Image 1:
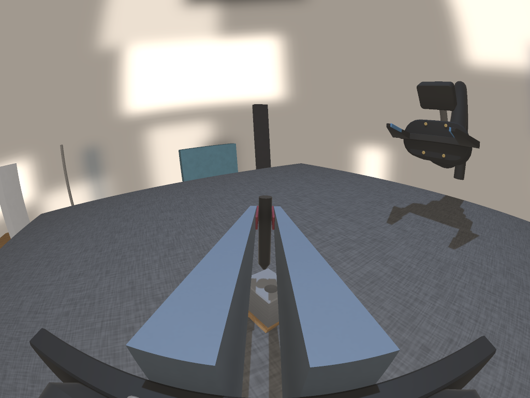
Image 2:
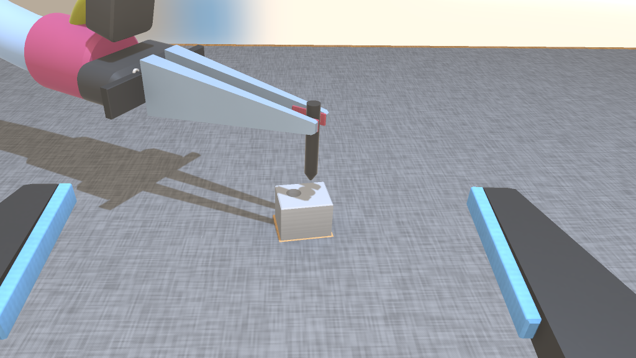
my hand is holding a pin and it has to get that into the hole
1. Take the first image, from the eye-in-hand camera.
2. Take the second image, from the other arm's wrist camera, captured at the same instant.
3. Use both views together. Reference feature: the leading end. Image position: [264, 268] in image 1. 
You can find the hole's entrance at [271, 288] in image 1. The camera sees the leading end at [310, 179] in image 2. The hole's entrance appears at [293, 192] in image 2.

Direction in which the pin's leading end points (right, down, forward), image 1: [-0.02, 0.97, 0.25]
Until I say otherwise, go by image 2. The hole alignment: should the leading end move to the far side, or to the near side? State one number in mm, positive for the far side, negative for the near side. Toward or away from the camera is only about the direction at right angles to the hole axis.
-0.2
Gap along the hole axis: 10.8 mm
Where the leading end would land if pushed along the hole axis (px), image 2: [310, 193]
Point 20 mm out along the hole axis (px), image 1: [272, 265]
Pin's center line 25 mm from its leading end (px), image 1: [264, 237]
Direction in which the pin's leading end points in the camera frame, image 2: [-0.04, 0.84, 0.54]
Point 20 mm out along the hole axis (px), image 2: [294, 166]
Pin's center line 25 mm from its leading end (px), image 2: [312, 144]
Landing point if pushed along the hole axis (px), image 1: [263, 280]
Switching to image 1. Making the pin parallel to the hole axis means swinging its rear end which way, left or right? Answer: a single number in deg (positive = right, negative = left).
0
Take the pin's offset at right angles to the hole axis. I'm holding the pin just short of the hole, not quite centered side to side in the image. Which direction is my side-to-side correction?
Rightward.
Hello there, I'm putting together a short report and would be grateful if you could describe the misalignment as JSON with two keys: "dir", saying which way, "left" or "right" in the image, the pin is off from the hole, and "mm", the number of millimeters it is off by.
{"dir": "left", "mm": 5.3}
